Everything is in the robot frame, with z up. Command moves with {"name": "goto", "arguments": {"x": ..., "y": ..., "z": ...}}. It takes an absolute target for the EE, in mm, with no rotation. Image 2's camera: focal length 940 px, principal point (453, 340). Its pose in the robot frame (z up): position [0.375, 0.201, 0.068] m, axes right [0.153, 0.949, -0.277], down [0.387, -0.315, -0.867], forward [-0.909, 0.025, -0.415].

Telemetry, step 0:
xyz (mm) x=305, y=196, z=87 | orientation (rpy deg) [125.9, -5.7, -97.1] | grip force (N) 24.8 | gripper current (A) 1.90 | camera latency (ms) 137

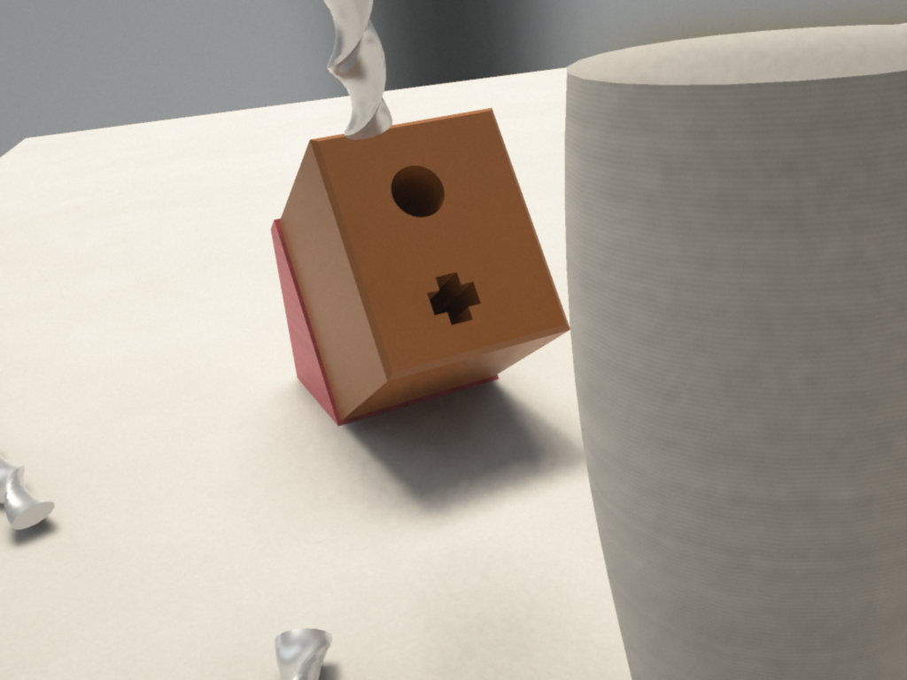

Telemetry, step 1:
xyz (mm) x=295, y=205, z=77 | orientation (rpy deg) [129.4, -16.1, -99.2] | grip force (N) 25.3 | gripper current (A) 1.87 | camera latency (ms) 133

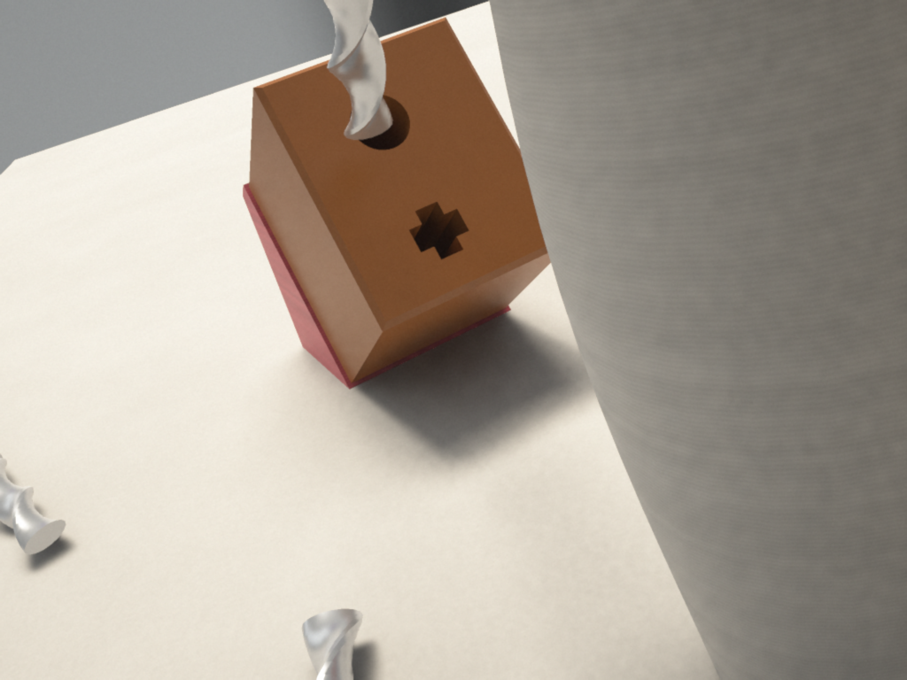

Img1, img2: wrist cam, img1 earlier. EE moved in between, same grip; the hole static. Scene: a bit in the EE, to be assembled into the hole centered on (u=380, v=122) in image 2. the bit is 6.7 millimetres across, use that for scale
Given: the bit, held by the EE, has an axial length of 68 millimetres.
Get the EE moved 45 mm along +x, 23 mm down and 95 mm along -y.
{"name": "goto", "arguments": {"x": 340, "y": 110, "z": 54}}
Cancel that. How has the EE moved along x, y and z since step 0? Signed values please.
x=-10, y=9, z=-10
